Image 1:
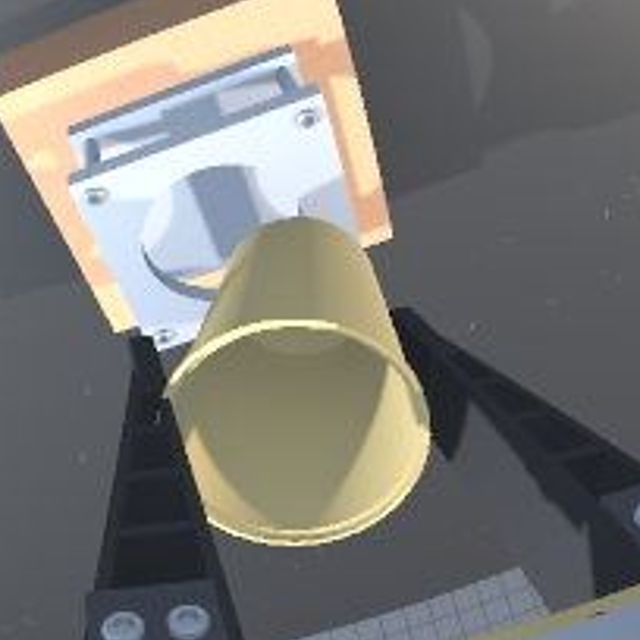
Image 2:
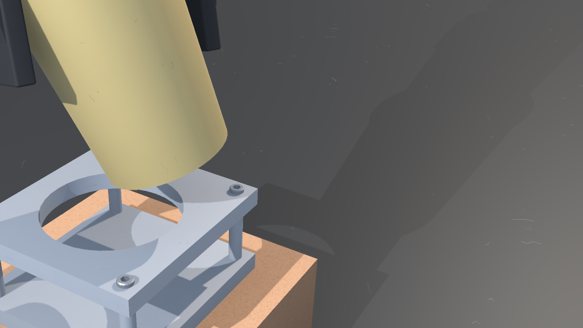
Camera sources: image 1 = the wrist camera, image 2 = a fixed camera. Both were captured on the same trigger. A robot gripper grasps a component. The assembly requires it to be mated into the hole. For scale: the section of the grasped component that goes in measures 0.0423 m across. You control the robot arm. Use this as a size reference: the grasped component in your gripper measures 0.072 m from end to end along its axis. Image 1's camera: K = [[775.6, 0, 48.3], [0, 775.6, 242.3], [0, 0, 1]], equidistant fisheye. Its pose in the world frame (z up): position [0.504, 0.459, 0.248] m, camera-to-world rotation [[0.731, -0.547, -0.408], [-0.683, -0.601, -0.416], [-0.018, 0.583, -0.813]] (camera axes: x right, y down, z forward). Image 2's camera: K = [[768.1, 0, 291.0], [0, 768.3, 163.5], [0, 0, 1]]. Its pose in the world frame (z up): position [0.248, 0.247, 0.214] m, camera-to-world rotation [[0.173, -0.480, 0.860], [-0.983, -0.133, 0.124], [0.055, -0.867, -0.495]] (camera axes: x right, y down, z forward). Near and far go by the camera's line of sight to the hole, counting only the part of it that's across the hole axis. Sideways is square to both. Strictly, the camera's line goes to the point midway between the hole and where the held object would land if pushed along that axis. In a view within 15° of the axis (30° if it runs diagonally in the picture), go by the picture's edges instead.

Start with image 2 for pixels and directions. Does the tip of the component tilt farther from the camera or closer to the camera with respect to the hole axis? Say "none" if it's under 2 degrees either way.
Closer
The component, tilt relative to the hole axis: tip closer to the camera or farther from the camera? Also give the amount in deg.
4 degrees closer
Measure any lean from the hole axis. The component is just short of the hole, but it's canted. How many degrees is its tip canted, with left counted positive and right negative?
-21°
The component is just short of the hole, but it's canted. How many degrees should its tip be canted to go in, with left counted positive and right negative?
+21°
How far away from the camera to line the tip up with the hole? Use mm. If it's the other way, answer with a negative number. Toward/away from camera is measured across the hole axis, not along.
-4.2
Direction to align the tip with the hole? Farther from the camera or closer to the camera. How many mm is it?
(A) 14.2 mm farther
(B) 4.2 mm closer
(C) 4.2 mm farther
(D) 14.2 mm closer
B
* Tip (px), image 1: (299, 289)
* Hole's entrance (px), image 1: (224, 236)
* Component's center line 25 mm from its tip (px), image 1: (298, 331)
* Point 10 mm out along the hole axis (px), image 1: (229, 257)
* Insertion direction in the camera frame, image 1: [0.02, -0.58, 0.81]
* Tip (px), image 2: (168, 153)
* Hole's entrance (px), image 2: (112, 208)
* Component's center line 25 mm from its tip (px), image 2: (138, 87)
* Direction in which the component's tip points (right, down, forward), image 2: [0.31, 0.83, 0.47]
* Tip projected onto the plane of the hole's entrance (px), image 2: (169, 198)
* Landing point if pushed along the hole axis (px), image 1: (284, 250)
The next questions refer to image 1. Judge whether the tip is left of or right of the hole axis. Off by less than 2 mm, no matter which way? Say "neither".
Right
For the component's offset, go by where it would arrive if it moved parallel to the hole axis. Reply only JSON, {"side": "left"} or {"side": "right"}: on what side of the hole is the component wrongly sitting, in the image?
{"side": "right"}
